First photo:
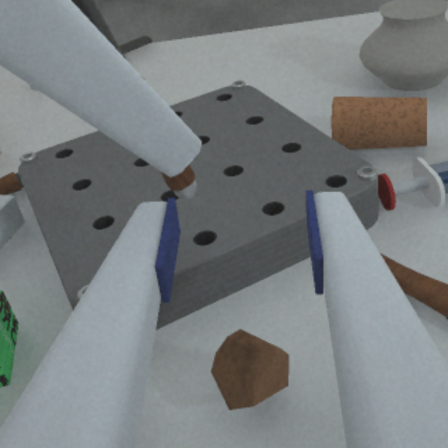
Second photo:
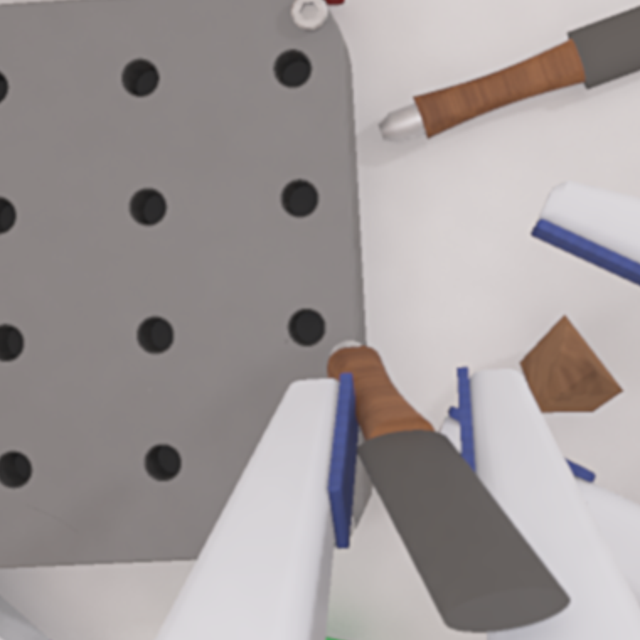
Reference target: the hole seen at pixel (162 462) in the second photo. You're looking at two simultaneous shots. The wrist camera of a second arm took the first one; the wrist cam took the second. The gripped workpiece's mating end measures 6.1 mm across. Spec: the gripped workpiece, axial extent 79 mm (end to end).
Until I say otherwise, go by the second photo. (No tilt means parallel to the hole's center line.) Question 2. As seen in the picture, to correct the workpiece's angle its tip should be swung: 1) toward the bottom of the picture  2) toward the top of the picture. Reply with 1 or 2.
1
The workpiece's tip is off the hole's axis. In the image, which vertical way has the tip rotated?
Up
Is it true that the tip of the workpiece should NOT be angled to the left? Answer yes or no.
yes
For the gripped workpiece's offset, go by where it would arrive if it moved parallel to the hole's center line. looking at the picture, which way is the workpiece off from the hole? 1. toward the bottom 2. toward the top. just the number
2
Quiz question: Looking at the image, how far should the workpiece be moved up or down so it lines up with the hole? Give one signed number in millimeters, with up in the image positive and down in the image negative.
-21 mm
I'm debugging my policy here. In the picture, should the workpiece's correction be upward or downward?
Downward
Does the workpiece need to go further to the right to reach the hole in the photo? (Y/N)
N
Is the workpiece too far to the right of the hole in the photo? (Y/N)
Y
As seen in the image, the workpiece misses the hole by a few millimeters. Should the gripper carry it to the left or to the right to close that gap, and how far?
To the left, 36 mm
